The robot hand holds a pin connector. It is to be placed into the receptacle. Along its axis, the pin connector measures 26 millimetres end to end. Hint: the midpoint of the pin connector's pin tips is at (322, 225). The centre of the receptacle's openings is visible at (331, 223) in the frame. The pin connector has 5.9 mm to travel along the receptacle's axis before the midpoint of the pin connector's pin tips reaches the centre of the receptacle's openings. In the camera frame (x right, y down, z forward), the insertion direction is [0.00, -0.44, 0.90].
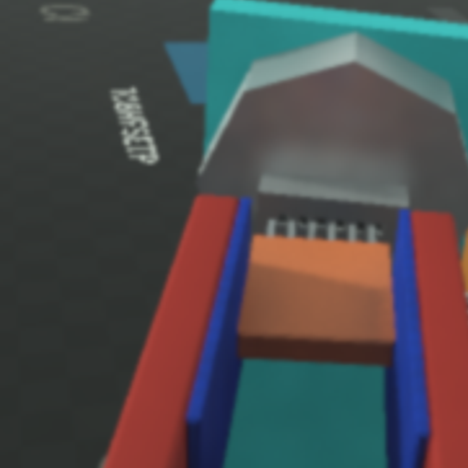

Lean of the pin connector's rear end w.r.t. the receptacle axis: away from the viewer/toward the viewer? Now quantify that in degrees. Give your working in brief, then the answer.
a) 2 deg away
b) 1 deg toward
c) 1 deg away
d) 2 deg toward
If it were straight, the pin connector would be seen about 29° from end-on
It's seen about 30° from end-on
Its rear end leans 30 - 29 = 1° away from the viewer, so its tip points toward the viewer
=> c
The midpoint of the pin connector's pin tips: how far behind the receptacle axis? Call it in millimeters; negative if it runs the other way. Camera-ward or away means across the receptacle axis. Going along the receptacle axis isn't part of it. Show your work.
Tip at (322, 225), receptacle at (331, 223)
Gap along the axis ≈ 5.9 mm
Pushed straight in, it lands at (324, 204)
Its miss has a component of 19.1 px toward the viewer
Scale that way ≈ 6.57 px/mm
Offset = 19.1 / 6.57 = 2.9 mm
=> -2.9
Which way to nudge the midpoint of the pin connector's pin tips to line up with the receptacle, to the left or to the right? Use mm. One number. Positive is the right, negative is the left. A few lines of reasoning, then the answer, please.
Tip at (322, 225), receptacle at (331, 223)
Gap along the axis ≈ 5.9 mm
Pushed straight in, it lands at (324, 204)
Its miss has a component of 8.6 px to the left
Scale that way ≈ 7.46 px/mm
Offset = 8.6 / 7.46 = 1.2 mm
=> 1.2
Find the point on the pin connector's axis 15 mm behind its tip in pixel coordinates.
(318, 292)
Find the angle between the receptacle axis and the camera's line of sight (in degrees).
29
